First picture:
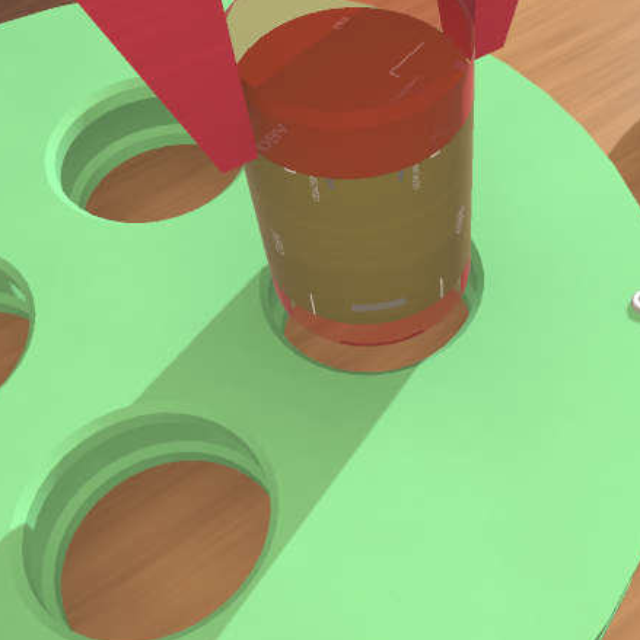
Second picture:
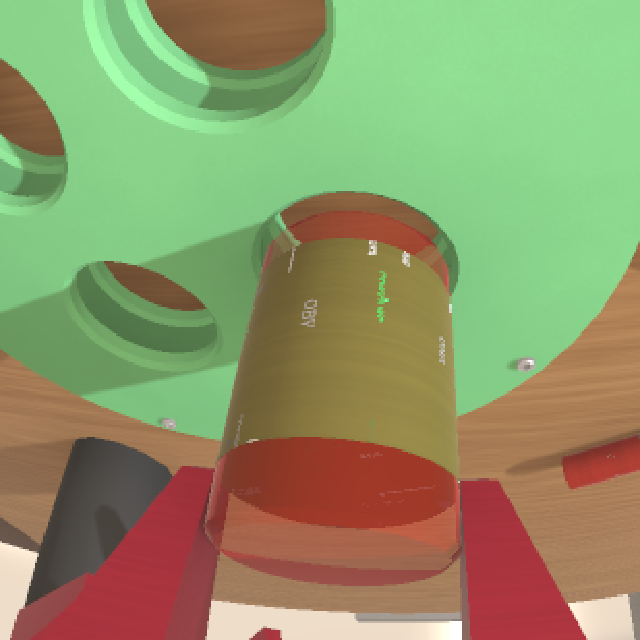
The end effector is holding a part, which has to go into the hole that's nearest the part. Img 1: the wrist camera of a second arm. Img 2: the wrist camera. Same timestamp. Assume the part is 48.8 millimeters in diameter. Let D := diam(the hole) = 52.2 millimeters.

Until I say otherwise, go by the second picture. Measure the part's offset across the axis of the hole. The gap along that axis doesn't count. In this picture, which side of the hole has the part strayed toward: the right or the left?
It has strayed toward the right.
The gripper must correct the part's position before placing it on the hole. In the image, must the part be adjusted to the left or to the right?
To the left
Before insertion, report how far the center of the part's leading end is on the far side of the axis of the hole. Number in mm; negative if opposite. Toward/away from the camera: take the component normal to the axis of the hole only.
-1.3
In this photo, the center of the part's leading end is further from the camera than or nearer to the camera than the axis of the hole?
nearer
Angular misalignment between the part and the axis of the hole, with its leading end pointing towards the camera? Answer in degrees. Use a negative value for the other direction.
0
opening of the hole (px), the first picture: (372, 278)
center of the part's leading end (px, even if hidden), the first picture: (372, 267)
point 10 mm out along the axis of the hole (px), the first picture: (369, 254)
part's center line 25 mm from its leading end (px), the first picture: (365, 202)
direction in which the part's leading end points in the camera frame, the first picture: [-0.03, 0.57, 0.82]
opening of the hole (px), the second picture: (353, 271)
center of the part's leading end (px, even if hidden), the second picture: (356, 275)
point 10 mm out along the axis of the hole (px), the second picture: (350, 300)
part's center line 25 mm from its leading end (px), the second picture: (348, 352)
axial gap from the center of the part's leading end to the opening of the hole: 2.5 mm
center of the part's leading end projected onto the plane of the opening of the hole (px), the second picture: (356, 268)
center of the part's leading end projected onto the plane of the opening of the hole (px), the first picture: (372, 273)
